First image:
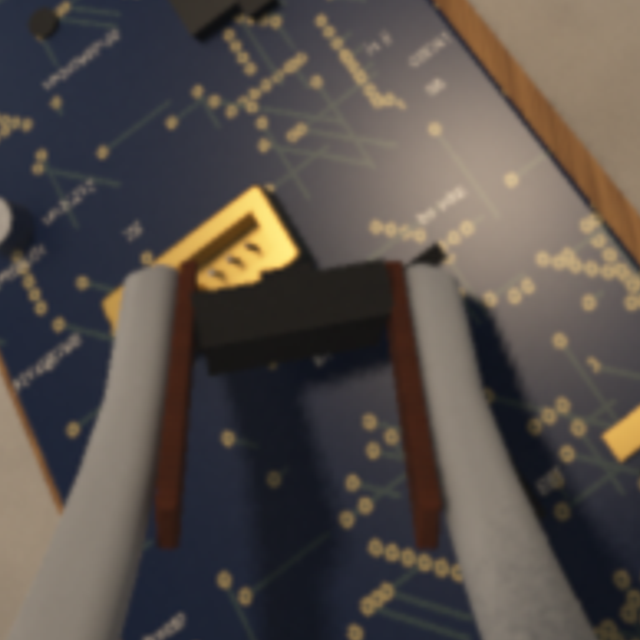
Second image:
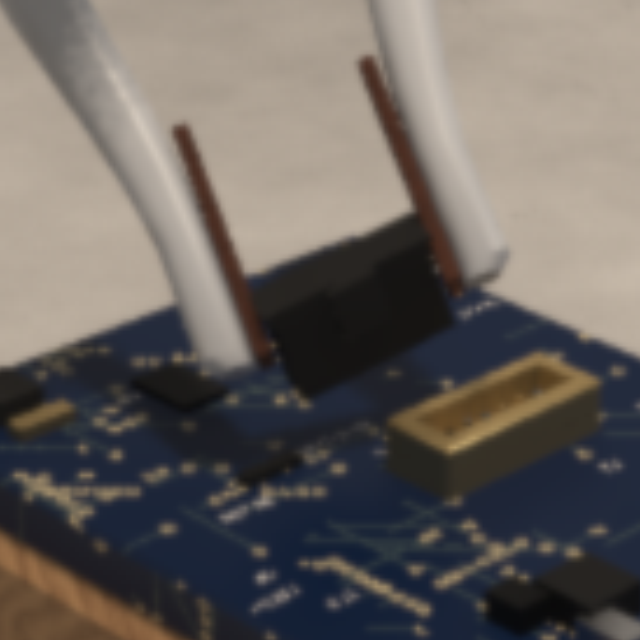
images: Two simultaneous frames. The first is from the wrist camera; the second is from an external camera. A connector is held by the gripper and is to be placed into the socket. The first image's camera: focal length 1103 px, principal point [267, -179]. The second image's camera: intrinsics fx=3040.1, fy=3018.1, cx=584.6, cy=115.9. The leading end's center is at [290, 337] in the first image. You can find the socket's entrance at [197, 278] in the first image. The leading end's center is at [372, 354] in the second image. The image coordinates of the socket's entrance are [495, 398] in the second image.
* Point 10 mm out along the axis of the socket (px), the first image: [169, 272]
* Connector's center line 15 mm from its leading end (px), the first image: [292, 302]
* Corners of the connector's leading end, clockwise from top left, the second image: [287, 380], [438, 304], [456, 327], [304, 405]
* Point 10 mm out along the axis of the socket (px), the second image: [495, 325]
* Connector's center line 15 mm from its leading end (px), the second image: [339, 264]
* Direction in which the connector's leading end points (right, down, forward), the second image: [0.22, 0.77, 0.60]
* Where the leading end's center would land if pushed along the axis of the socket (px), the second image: [372, 382]
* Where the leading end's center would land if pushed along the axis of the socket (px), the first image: [299, 338]
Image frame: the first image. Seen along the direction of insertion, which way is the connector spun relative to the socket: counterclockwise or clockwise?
It's spun clockwise.
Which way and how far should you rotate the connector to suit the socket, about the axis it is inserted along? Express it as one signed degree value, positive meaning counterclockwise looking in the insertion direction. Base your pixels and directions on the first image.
+21°
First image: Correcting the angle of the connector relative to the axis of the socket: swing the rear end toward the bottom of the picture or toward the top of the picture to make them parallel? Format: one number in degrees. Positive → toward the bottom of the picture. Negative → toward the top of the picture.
+15
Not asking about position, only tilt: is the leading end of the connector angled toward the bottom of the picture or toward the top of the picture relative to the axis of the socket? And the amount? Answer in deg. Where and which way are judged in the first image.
Down, 15°
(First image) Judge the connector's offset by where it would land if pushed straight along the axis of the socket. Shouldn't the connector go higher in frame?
Yes
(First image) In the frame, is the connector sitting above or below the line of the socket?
Below
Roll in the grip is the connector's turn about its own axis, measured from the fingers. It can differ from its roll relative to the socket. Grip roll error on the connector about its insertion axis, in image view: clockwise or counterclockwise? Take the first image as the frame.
counterclockwise
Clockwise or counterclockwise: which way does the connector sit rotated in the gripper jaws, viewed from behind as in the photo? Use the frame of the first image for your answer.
Counterclockwise
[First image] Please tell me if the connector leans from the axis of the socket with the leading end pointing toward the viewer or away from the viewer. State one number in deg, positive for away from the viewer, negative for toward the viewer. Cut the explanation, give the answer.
+16
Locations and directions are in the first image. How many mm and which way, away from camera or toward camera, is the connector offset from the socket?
15 mm toward the camera.
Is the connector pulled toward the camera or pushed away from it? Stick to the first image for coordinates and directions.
pulled
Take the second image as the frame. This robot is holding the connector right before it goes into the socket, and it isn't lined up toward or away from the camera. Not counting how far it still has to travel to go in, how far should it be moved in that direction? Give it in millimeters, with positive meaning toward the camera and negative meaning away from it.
+4 mm
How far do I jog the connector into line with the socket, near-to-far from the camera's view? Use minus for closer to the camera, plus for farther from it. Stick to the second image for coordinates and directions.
-4 mm
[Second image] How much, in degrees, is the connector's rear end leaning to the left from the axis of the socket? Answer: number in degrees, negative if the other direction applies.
+15
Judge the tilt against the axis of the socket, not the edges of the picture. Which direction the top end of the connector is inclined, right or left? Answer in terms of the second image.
It is inclined to the left.
